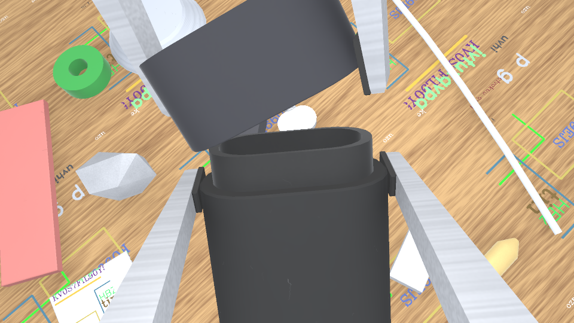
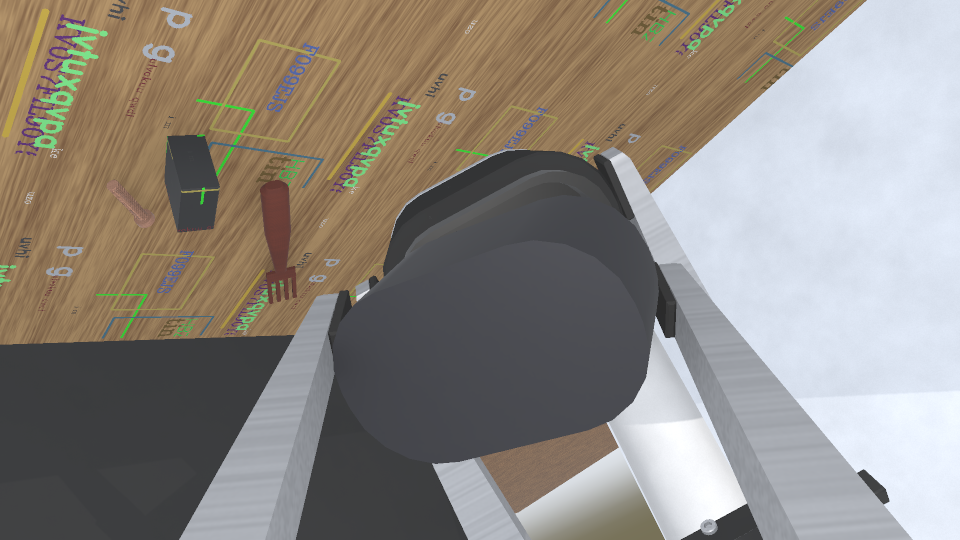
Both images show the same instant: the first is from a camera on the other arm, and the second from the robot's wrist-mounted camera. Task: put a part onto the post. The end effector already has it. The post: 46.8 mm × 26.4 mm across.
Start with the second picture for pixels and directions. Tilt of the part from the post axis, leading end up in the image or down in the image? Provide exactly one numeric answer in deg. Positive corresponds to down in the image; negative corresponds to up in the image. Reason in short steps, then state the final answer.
Leading end at (517,298)
20 mm back along its center line: (489,345)
If it were straight, that would be at (533,323)
The difference has a component of 23.6 px down in the image
At about 5.94 px/mm, that's 23.6 / 5.94 = 4.0 mm
Its rear end leans asin(4.0 / 20) = 12° that way, so its leading end points up in the image
=> -12
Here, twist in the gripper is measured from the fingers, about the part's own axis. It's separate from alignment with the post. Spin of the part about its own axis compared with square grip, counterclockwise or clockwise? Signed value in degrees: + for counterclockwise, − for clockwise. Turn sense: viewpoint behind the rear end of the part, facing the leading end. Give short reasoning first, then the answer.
Across its leading end, its midline runs from (482,221) to (551,372)
Square in the fingers, that would run from (510,215) to (523,375)
So it's rolled about 20° counterclockwise
=> 20
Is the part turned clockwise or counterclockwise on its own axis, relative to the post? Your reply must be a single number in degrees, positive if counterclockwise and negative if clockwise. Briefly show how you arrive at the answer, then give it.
Across its leading end, its midline runs from (482,221) to (551,372)
Matched to the post, that would run from (477,223) to (556,370)
So it's rolled about 4° clockwise
=> -4
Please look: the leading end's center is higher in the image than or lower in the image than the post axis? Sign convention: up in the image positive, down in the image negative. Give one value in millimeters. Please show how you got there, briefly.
Leading end at (517,298), post at (511,262)
Gap along the axis ≈ 11.9 mm
Pushed straight on, it lands at (510,286)
Its miss has a component of 24.5 px down in the image
Scale that way ≈ 4.83 px/mm
Offset = 24.5 / 4.83 = 5.1 mm
=> -5.1
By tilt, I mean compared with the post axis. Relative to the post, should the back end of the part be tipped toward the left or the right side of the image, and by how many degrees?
Toward the right side, 20 degrees
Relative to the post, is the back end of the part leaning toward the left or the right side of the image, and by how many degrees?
Toward the left side, 20 degrees
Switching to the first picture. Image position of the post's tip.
(290,140)
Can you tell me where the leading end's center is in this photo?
(277,103)
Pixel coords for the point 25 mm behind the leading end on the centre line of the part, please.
(230,18)
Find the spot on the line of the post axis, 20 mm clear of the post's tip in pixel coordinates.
(284,70)
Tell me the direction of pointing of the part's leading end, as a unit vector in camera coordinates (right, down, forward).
[0.48, 0.84, 0.26]
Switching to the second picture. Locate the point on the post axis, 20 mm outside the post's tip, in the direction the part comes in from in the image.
(525,279)
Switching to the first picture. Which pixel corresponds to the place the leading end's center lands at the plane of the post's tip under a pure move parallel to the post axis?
(281,145)
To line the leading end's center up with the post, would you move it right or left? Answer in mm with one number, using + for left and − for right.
-2.7
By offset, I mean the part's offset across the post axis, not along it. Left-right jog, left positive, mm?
-2.7 mm
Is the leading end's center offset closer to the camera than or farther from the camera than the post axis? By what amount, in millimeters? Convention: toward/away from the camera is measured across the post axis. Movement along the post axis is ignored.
closer, 4.3 mm
